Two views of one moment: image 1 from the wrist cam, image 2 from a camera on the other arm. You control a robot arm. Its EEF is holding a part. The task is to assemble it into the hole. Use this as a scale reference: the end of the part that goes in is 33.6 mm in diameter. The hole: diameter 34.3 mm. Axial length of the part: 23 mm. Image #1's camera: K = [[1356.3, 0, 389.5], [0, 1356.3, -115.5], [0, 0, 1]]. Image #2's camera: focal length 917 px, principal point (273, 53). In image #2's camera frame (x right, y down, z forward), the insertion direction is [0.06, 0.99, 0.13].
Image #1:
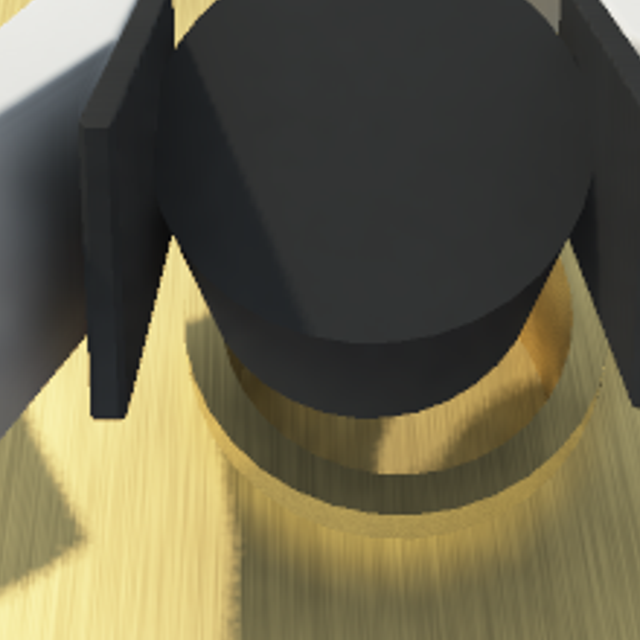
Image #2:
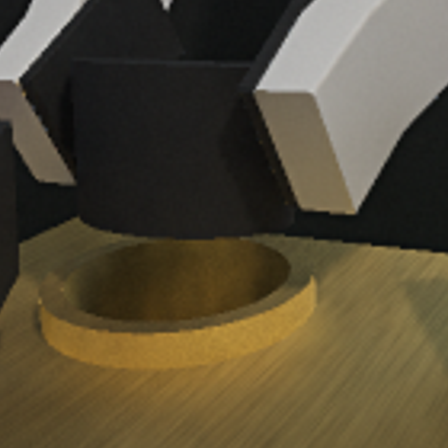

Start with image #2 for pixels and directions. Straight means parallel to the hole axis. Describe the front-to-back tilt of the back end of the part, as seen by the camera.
Leaning away from the camera
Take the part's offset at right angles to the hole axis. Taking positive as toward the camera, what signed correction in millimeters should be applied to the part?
-1.8 mm
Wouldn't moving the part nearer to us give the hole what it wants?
No
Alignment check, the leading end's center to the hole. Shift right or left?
Left
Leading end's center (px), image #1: (371, 244)
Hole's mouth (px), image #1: (397, 300)
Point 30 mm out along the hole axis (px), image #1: (407, 107)
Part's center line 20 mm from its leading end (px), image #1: (371, 141)
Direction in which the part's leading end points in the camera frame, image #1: [-0.01, 0.63, 0.78]
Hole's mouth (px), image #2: (178, 274)
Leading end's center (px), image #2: (187, 217)
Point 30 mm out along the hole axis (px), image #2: (164, 79)
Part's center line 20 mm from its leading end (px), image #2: (191, 83)
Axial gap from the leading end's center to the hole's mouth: 9.4 mm
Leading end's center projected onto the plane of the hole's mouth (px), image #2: (192, 277)
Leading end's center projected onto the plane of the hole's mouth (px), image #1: (369, 298)
